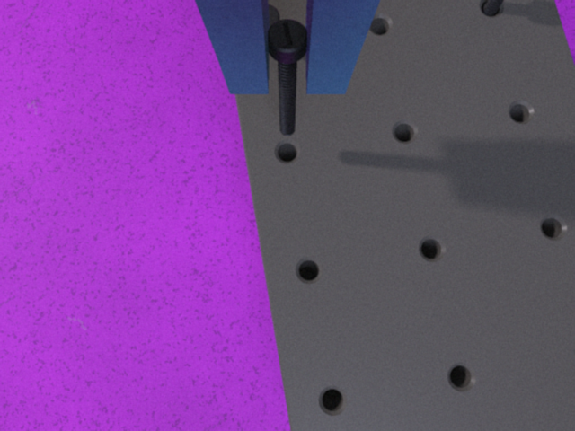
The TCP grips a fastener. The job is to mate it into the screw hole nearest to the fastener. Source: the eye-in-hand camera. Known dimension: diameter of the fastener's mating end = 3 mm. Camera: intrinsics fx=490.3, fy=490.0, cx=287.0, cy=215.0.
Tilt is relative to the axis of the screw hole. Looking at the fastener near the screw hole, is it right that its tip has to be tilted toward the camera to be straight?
No

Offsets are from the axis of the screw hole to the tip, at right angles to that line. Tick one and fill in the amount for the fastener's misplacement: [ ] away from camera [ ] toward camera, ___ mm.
Away from camera, 1.3 mm
